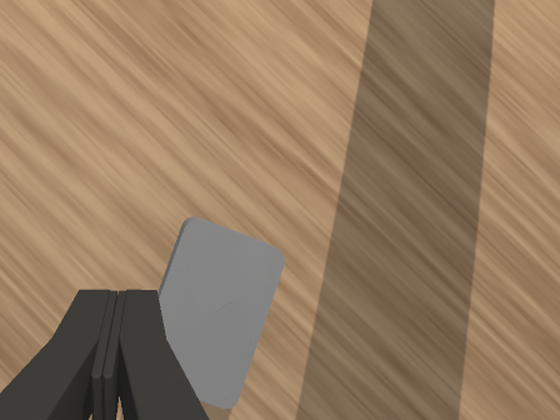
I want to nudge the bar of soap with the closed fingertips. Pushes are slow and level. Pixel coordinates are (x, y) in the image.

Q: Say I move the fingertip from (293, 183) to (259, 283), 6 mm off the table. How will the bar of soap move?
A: It slides, and turns clockwise by about 15° (seen from above).
